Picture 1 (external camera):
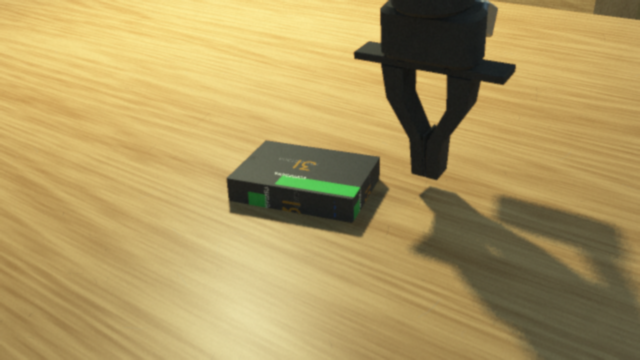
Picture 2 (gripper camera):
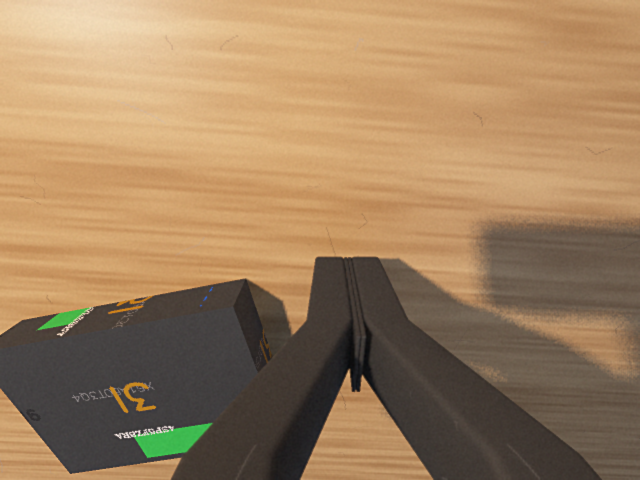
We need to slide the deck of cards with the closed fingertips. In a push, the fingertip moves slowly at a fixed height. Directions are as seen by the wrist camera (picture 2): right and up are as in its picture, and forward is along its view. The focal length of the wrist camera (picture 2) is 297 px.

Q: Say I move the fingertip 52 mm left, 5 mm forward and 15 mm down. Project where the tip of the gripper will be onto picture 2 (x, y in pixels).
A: [201, 319]

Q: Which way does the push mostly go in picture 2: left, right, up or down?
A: left

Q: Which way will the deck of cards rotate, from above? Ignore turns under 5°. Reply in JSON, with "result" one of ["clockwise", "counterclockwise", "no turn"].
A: {"result": "counterclockwise"}

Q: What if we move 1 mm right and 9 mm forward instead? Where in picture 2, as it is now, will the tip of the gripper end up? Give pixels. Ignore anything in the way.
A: [347, 276]

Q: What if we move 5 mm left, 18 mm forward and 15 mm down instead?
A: [329, 310]
